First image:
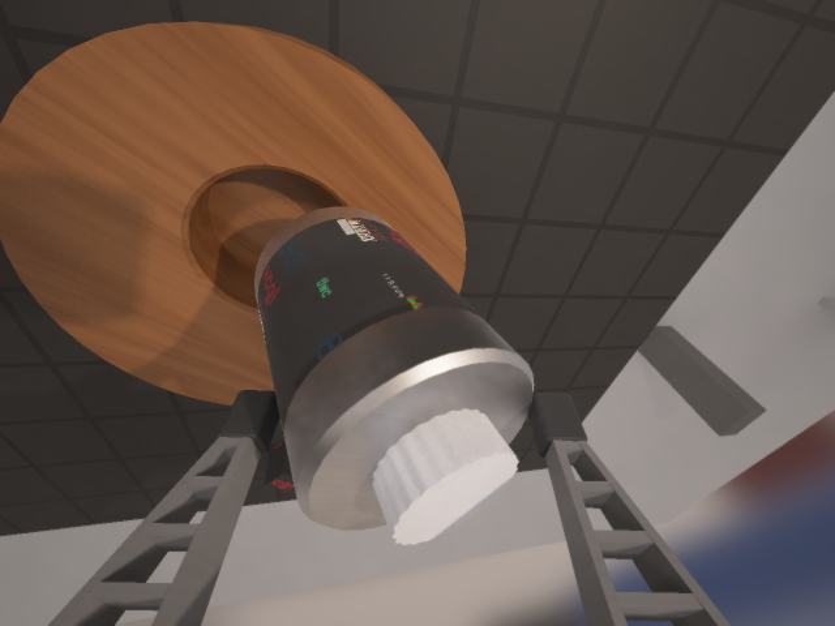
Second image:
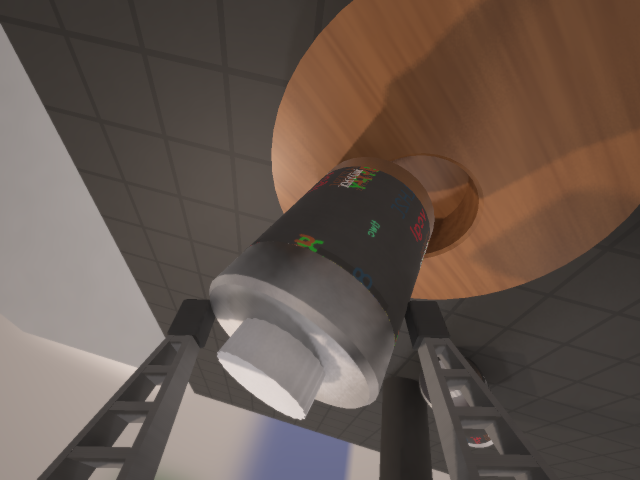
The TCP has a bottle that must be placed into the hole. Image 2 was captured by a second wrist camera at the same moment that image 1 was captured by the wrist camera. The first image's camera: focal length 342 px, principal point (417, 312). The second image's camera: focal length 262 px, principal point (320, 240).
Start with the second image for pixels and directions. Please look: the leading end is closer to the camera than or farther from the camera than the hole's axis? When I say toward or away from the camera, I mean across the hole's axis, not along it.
Closer
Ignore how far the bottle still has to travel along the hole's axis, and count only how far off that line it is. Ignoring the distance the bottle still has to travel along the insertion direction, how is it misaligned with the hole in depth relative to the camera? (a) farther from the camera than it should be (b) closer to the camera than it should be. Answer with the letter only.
b
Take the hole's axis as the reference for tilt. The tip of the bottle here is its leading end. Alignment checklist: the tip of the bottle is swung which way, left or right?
right
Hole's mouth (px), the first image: (280, 253)
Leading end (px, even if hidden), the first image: (336, 279)
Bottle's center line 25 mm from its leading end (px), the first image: (355, 312)
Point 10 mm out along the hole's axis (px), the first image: (277, 265)
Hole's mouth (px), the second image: (411, 214)
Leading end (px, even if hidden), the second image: (372, 212)
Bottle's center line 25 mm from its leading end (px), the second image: (354, 239)
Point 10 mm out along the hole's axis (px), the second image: (412, 224)
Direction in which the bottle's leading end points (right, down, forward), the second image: [0.47, -0.59, 0.66]
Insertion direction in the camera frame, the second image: [0.22, -0.64, 0.74]
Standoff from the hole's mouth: 14 mm
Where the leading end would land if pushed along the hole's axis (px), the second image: (373, 199)
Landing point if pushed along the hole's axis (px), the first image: (336, 262)
